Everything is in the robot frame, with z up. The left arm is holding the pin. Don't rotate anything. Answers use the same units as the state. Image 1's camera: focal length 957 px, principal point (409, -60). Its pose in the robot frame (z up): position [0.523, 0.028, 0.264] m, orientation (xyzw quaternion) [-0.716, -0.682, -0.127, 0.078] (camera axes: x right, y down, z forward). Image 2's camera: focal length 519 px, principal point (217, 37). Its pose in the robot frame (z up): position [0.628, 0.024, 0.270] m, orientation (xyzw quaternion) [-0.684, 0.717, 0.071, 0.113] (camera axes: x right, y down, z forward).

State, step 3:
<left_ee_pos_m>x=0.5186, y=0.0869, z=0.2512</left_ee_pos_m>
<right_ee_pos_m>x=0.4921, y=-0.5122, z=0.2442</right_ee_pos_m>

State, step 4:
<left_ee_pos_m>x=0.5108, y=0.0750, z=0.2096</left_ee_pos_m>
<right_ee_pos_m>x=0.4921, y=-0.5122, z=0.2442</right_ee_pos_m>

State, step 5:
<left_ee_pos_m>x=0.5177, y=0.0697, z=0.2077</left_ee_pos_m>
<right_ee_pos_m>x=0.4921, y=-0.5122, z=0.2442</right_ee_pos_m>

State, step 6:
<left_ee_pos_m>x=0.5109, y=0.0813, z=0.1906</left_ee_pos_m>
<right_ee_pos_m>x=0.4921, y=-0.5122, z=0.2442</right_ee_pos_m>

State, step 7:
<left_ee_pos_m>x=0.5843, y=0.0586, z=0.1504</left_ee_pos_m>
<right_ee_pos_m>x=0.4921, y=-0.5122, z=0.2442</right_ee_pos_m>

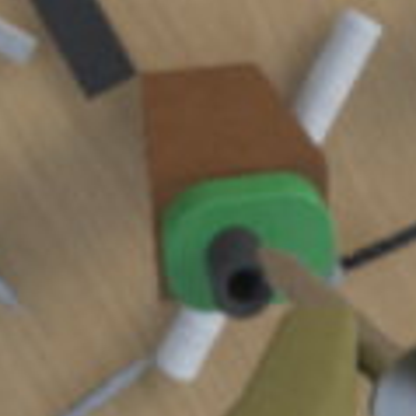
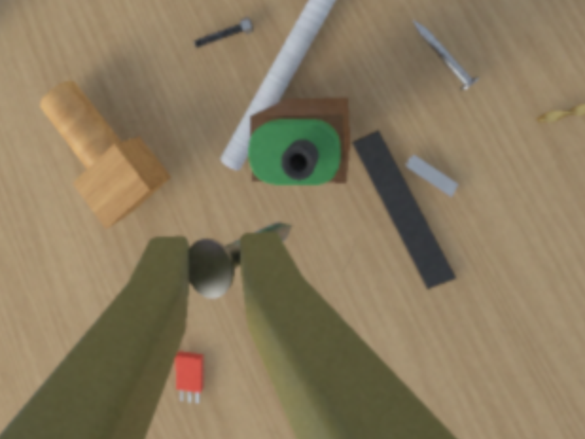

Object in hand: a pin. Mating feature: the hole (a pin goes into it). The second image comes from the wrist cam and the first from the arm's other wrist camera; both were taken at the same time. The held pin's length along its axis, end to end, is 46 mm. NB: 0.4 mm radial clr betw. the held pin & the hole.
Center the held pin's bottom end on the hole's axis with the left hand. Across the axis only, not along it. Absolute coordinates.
x=0.5992, y=0.0580, z=0.1504
